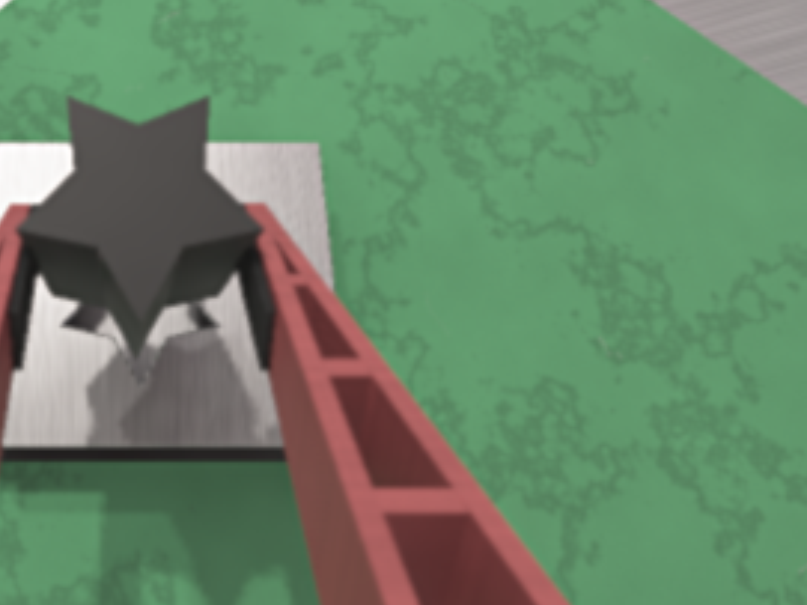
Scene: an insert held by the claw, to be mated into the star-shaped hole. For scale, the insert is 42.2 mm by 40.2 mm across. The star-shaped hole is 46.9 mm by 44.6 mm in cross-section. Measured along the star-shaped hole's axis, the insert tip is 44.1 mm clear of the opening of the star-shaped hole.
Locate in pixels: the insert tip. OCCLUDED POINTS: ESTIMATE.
(135, 269)

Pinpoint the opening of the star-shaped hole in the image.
(139, 299)

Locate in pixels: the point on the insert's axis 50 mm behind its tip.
(137, 216)

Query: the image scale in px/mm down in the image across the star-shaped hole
3.3

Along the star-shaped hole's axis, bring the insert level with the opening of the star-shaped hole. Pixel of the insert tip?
(132, 299)
